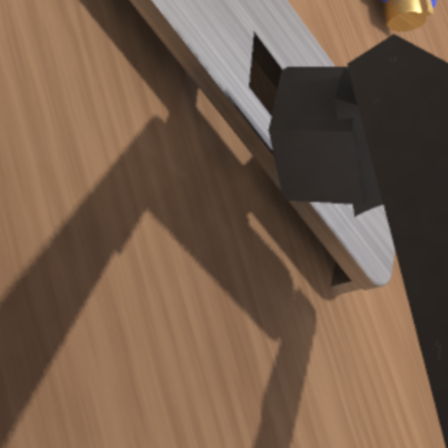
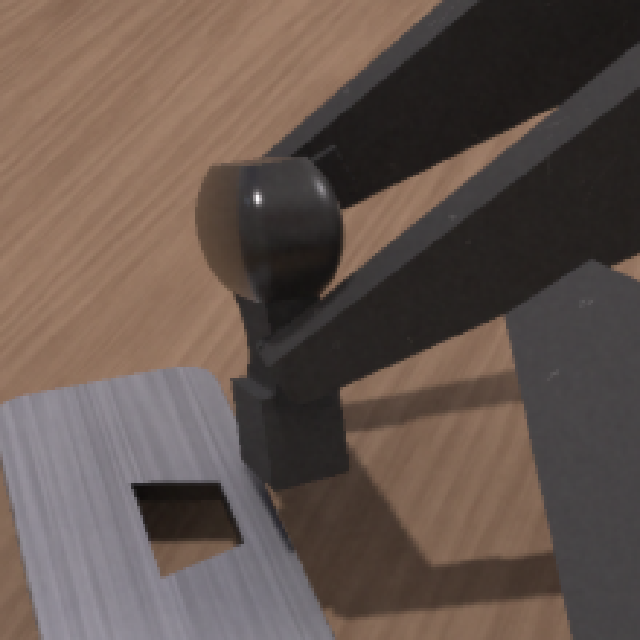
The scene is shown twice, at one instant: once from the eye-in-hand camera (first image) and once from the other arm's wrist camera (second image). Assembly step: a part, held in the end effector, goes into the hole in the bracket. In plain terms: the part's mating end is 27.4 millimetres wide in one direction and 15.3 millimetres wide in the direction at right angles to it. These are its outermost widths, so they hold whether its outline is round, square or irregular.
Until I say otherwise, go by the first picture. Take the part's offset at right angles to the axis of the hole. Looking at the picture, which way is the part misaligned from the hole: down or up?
Down
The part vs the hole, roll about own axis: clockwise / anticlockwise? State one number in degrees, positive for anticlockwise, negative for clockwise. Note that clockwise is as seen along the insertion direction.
-1
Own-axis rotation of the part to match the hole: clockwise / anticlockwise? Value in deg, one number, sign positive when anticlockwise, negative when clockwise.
+1
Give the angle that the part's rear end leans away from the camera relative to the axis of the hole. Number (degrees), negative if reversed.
+12
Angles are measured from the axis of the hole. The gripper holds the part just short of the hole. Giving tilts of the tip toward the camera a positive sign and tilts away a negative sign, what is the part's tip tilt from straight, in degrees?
+12°
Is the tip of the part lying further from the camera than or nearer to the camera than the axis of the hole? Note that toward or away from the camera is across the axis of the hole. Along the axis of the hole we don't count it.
Nearer
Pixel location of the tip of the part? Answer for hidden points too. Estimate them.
(284, 141)
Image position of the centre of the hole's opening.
(280, 96)
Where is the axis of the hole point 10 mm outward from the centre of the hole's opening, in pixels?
(316, 81)
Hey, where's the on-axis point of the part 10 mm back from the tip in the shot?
(331, 143)
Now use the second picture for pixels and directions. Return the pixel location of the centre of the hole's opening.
(188, 519)
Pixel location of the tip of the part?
(297, 470)
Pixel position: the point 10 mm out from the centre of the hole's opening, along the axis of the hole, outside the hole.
(184, 476)
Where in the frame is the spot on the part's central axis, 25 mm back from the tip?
(279, 336)
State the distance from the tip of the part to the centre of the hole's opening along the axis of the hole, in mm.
7
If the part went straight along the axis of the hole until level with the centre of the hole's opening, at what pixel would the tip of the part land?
(298, 500)
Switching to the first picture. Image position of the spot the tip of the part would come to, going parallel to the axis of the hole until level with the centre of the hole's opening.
(257, 151)
